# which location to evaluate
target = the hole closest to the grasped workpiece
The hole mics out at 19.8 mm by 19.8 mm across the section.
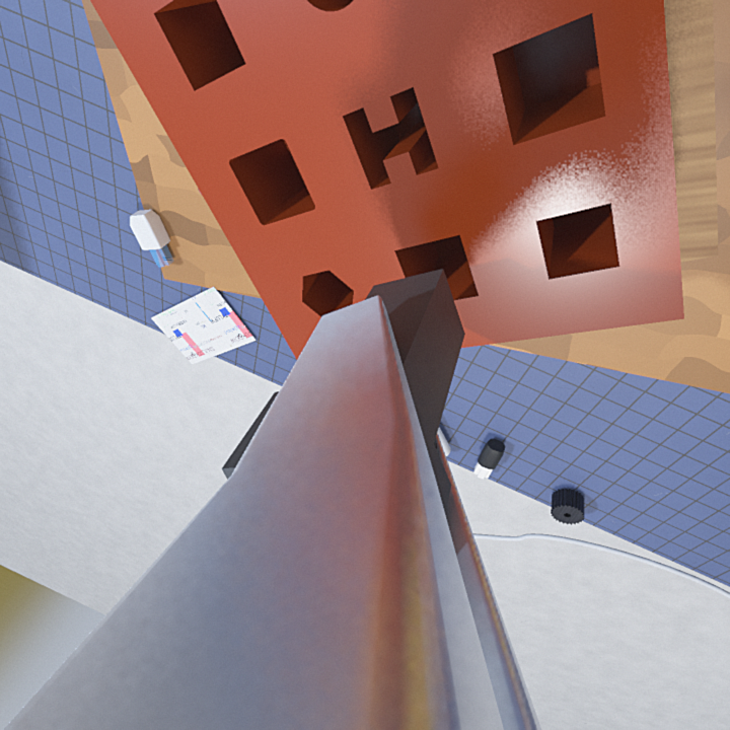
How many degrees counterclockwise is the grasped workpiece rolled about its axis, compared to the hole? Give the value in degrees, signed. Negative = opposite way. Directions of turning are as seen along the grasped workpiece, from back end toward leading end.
+1
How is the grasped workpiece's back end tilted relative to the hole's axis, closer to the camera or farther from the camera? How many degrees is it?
Closer, 3°
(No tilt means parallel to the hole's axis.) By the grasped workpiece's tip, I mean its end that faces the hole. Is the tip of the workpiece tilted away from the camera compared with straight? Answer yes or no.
yes
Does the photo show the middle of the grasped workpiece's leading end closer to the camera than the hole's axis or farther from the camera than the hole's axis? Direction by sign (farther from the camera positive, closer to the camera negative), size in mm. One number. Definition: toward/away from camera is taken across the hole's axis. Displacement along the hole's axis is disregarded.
-1.8
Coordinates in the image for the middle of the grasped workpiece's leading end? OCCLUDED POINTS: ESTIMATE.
[420, 308]
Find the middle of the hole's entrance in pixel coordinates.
[436, 273]
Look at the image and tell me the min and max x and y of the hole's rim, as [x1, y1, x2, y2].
[394, 234, 479, 307]
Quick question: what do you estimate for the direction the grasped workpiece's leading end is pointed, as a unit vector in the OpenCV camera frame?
[0.30, -0.59, 0.75]
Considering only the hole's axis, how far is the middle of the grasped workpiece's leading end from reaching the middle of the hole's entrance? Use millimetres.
21.3 mm
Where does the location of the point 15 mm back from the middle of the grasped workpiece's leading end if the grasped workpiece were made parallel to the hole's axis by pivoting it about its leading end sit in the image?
[405, 342]
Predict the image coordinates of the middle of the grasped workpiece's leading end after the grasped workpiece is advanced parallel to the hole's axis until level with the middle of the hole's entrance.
[437, 267]
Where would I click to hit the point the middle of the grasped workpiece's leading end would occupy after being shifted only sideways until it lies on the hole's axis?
[419, 313]
